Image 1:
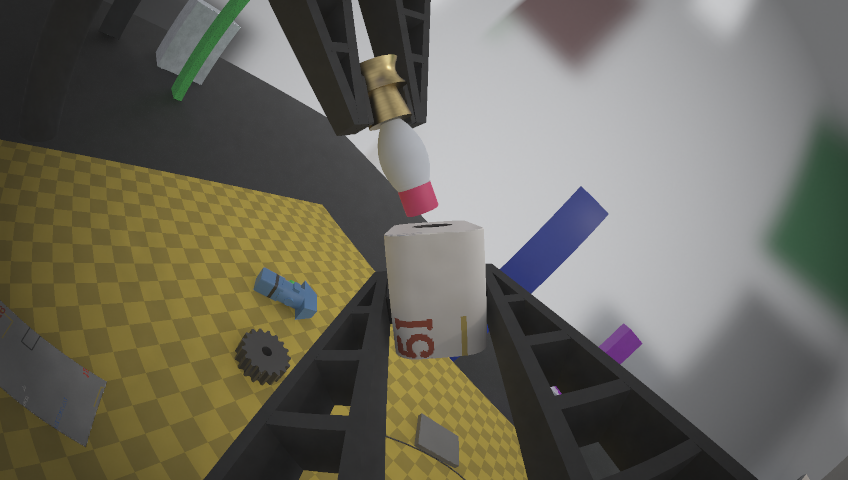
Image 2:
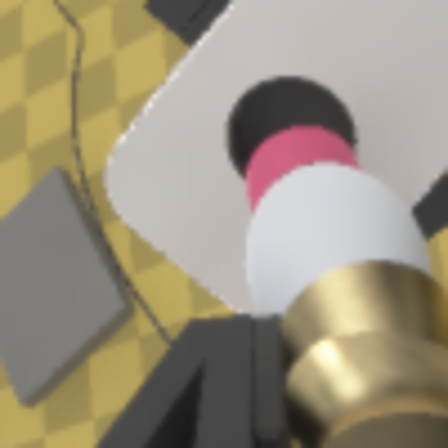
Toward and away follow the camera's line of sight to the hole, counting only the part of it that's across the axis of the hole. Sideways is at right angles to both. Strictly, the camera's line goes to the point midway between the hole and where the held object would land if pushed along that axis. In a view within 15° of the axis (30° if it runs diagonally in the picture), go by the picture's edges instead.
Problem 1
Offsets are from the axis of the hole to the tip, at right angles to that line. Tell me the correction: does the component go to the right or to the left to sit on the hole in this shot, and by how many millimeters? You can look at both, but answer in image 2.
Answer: To the left, 2.3 millimeters
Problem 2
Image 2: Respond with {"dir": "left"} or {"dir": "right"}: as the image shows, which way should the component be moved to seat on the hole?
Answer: {"dir": "left"}
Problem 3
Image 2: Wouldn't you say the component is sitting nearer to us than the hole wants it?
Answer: No
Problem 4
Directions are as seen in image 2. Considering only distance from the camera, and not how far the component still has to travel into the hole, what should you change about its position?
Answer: Move it closer to the camera
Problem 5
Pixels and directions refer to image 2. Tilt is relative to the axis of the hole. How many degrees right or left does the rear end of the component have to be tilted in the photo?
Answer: 17.5° left.
